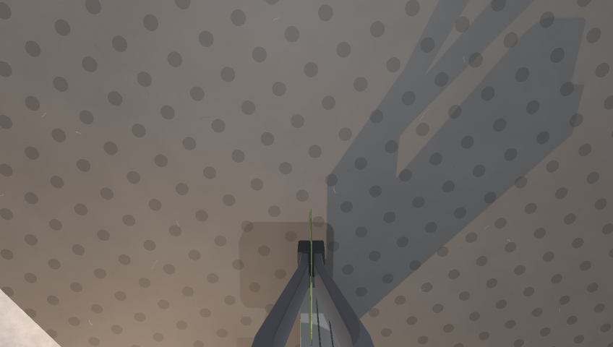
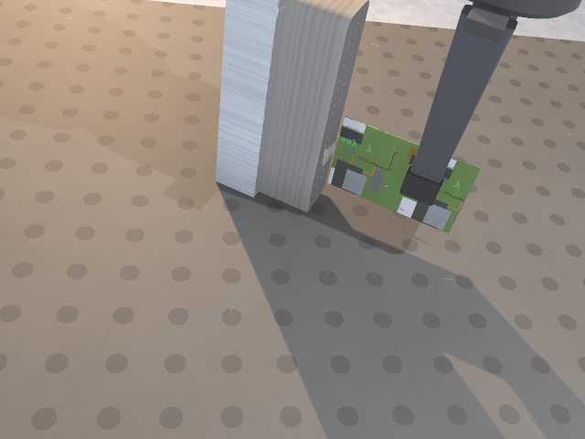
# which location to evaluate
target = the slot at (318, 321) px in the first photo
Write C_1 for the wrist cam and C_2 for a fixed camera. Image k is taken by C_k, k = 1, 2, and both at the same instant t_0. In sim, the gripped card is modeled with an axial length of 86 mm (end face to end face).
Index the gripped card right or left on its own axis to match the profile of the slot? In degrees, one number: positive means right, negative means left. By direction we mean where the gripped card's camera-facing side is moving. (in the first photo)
2

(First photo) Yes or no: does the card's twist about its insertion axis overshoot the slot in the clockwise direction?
Yes

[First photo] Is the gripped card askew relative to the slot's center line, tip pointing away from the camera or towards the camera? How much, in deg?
0°

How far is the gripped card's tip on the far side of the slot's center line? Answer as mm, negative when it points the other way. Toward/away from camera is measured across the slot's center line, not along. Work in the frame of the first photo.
0
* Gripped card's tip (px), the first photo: (311, 317)
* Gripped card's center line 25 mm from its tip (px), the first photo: (311, 292)
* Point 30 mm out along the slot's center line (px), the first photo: (318, 290)
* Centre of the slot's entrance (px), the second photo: (327, 153)
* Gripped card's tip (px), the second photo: (335, 151)
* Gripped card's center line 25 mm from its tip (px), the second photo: (371, 165)
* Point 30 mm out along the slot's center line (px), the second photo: (371, 171)
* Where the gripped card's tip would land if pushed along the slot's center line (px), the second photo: (330, 149)
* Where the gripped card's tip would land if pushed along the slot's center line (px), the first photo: (311, 321)

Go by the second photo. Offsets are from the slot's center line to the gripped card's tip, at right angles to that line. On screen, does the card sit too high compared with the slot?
Yes

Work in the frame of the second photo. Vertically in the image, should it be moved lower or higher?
Lower
